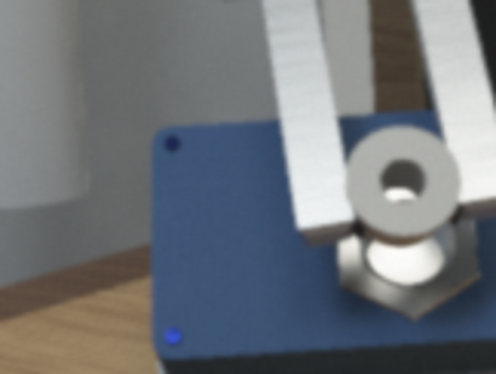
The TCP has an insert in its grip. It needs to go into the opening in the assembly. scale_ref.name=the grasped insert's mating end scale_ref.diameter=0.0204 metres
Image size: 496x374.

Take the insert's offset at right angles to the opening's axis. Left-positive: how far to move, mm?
-2.7 mm
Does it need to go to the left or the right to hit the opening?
right
